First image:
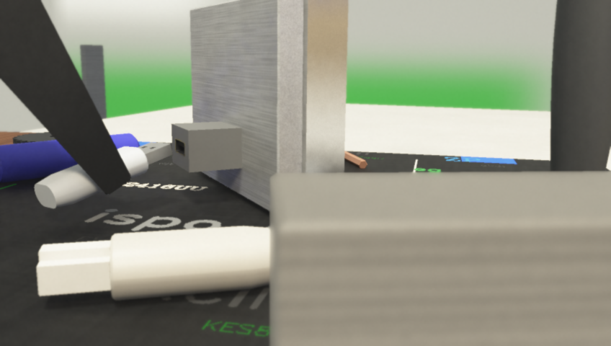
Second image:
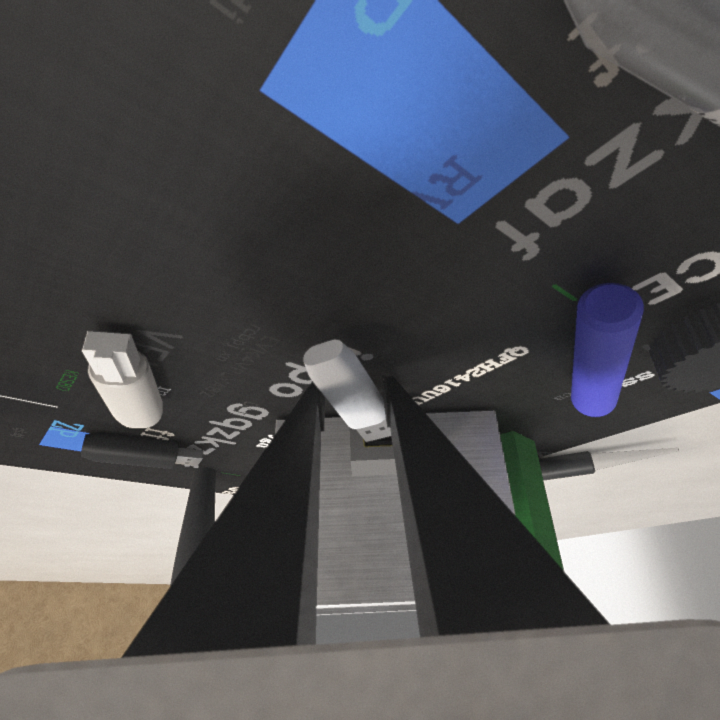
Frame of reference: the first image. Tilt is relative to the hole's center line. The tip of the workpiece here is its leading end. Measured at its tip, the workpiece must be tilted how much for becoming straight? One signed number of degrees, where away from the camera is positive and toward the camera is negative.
-20°
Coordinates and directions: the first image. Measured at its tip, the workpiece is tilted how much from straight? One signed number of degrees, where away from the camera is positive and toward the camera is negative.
+20°
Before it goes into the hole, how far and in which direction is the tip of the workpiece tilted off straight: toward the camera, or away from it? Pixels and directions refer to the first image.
20° away from the camera
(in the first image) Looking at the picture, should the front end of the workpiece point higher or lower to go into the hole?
lower
